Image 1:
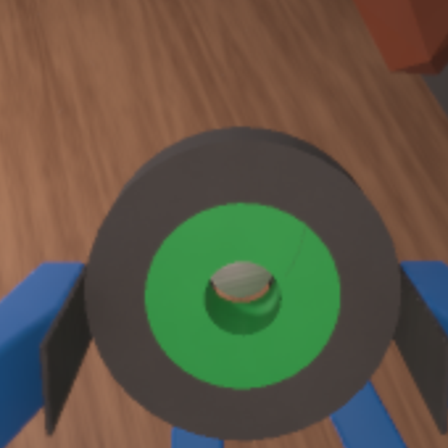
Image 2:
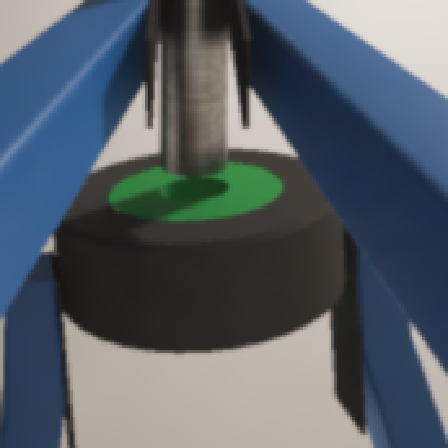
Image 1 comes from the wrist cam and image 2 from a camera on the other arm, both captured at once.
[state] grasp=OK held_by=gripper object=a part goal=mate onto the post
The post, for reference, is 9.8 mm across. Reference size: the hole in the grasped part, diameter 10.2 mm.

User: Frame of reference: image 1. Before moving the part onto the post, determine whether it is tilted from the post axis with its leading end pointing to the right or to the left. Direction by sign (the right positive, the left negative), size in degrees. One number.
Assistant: 3
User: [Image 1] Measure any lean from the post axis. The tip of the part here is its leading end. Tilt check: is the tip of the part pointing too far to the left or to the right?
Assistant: right
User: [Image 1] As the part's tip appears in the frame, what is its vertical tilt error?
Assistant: Tip tilted up
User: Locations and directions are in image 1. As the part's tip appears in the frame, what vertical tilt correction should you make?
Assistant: Tip tilted down
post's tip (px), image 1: (241, 266)
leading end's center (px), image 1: (241, 269)
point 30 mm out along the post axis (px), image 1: (259, 317)
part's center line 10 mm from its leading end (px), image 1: (242, 290)
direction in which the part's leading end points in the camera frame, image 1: [0.00, -0.32, 0.95]
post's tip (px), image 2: (193, 164)
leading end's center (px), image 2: (194, 188)
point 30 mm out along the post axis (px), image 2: (193, 353)
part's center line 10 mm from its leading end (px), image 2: (199, 254)
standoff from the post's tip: 0.4 cm
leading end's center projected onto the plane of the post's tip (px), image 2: (194, 163)
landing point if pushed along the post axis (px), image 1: (239, 264)
